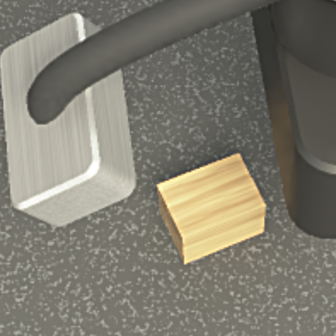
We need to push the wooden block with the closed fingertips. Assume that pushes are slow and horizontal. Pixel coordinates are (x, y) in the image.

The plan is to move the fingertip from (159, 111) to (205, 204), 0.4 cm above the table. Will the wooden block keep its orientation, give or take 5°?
Yes.
